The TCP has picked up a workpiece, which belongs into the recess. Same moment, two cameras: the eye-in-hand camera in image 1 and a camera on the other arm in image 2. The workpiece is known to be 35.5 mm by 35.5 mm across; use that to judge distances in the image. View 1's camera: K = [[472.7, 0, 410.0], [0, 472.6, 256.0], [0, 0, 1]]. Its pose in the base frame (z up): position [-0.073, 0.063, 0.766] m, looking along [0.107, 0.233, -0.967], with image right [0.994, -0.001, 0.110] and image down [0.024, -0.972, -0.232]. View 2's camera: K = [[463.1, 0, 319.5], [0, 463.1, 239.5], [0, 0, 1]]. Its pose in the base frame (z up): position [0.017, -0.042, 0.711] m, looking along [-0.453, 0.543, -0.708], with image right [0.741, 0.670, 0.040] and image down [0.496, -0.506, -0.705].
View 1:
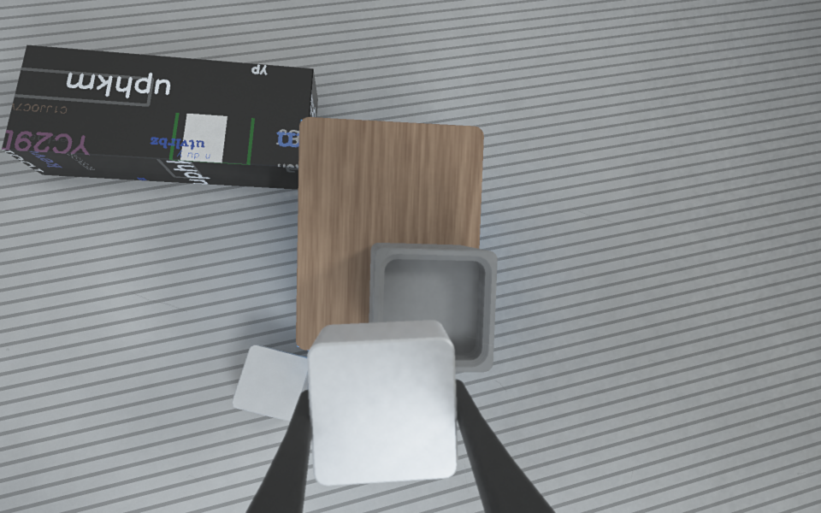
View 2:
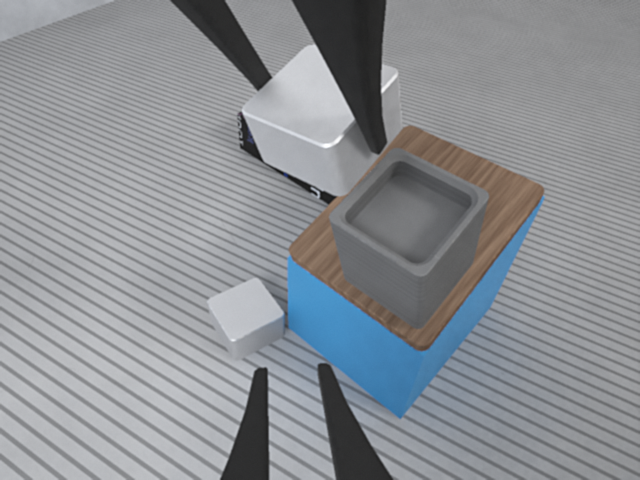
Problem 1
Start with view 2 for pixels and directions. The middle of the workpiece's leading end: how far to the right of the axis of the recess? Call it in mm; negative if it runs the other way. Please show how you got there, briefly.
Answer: Leading end at x=331, y=143, recess at x=407, y=205
Gap along the axis ≈ 35.8 mm
Pushed straight in, it lands at x=344, y=206
Its miss has a component of 63.0 px left
Scale that way ≈ 2.58 px/mm
Offset = 63.0 / 2.58 = 24.4 mm
=> -24.4

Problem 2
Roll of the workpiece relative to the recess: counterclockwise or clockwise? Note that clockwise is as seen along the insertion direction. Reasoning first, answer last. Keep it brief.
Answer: Across its leading end, its midline runs from x=299, y=178 to x=361, y=110
Matched to the recess, that would run from x=297, y=177 to x=363, y=111
So it's rolled about 4° counterclockwise
=> counterclockwise

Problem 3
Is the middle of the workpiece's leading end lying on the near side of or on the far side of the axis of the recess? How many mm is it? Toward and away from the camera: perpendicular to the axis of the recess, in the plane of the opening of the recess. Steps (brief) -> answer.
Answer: View 2: leading end at x=331, y=143, recess at x=407, y=205
View 1: leading end at x=384, y=382, recess at x=435, y=311
Let g be the gap along the axis, d the offset away from view 2's camera, and s the offset to the right in view 2
s ≈ -24.4 mm
In view 2 it looks 21.0 mm out along the axis: 0.58 g + 0.81 d + 0.09 s = 21.0
In view 1 it looks 5.8 mm out along the axis: 0.24 g - 0.97 d = 5.8
Solving: g = 35.9 mm, d = 2.9 mm
=> 2.9 mm to the far side

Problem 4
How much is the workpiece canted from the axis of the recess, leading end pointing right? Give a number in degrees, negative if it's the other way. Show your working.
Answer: Leading end at x=331, y=143
20 mm back along its center line: x=319, y=94
If it were straight, that would be at x=322, y=96
The difference has a component of 2.7 px left
At about 3.37 px/mm, that's 2.7 / 3.37 = 0.8 mm
Its rear end leans asin(0.8 / 20) = 2° that way, so its leading end points right
=> 2

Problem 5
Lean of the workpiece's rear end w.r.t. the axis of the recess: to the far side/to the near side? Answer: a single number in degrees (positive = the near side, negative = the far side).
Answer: -2

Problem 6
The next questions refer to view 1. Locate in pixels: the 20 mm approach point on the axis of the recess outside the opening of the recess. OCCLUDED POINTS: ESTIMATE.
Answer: x=444, y=322

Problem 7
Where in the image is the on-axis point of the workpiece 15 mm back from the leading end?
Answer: x=383, y=402

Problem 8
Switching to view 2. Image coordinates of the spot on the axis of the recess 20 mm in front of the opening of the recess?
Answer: x=407, y=172

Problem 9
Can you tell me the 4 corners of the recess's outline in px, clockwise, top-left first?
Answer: x=397, y=154, x=477, y=195, x=419, y=265, x=339, y=215

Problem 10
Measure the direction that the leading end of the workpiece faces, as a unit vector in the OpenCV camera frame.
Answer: [0.20, 0.55, 0.81]

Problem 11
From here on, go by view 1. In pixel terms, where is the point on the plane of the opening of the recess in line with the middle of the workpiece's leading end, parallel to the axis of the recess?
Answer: x=379, y=350
